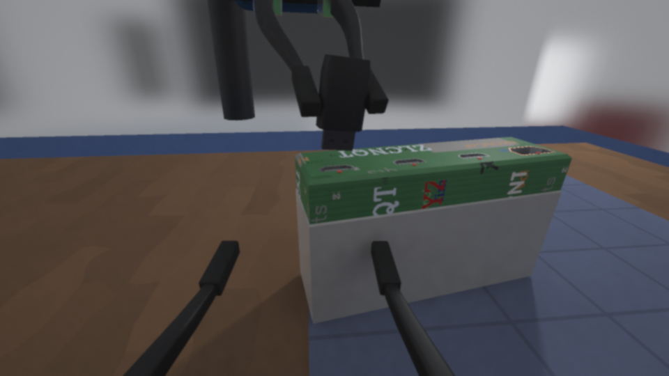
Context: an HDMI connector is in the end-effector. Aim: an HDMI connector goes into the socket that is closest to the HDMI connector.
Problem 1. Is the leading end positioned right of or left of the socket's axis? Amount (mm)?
0.0 mm
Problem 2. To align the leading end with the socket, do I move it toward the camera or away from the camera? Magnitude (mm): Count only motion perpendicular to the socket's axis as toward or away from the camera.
toward, 0.1 mm
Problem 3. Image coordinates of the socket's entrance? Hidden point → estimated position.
(336, 168)
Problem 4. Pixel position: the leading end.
(336, 148)
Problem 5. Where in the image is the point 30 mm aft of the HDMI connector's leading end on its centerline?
(345, 77)
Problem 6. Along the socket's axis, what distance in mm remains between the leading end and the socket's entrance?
9.0 mm
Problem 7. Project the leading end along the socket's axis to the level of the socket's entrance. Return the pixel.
(336, 167)
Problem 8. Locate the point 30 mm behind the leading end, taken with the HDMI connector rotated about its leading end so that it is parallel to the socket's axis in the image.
(336, 76)
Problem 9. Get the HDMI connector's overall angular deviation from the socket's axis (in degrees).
6.8°
